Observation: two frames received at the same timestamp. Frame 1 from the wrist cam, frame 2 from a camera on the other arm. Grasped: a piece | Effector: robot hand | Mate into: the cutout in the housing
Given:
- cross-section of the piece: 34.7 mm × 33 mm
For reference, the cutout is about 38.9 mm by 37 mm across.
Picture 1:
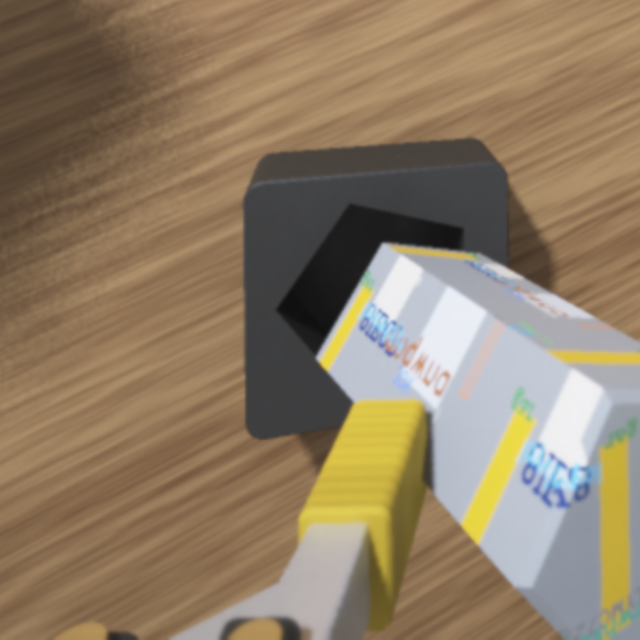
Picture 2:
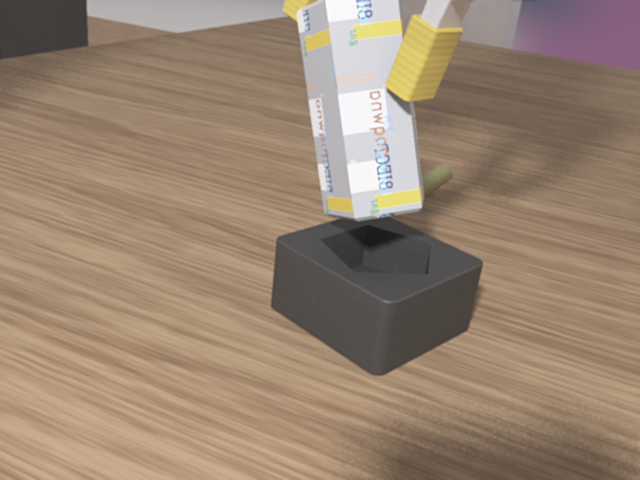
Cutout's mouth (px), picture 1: (383, 296)
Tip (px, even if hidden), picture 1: (409, 326)
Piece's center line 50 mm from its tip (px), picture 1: (563, 452)
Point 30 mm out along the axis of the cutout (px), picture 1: (393, 367)
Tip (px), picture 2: (378, 210)
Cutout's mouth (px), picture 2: (380, 249)
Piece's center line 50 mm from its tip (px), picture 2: (359, 56)
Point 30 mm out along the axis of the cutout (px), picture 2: (393, 164)
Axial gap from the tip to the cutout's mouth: 12 mm
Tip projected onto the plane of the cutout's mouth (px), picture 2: (373, 243)
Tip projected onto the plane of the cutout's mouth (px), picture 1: (404, 300)
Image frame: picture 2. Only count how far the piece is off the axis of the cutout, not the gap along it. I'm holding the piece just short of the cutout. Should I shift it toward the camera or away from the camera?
I should shift it toward the camera.
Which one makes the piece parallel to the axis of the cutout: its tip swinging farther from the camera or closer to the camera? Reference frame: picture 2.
Farther
